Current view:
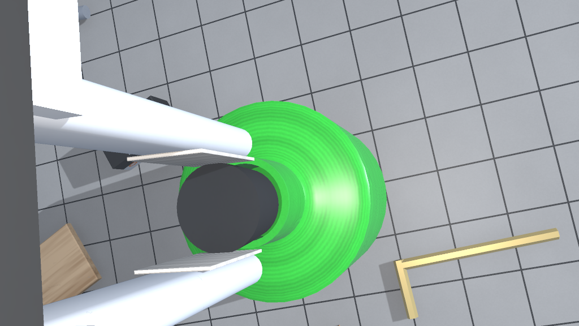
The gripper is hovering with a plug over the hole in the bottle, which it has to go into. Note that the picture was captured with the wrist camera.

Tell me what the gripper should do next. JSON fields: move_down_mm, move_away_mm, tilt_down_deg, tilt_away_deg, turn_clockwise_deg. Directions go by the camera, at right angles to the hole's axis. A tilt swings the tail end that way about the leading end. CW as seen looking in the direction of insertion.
{"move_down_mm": -0.5, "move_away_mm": 1.0, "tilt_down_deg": -2, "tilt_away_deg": -3, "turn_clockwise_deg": 0}
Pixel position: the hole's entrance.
(244, 202)
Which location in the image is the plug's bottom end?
(245, 203)
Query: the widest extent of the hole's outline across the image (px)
78 px
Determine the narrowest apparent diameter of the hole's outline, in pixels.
73 px
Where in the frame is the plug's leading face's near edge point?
(278, 201)
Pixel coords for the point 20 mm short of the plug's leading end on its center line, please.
(220, 207)
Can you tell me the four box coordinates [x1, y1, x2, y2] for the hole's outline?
[208, 163, 281, 241]
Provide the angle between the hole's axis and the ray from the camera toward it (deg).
20.3°
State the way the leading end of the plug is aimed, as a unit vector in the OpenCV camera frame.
[0.31, 0.01, 0.95]
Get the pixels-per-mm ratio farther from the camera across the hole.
2.7
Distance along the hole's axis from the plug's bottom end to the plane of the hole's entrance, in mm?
2 mm
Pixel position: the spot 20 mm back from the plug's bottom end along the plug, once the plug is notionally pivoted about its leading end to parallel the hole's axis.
(223, 205)
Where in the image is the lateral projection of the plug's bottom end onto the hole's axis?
(242, 202)
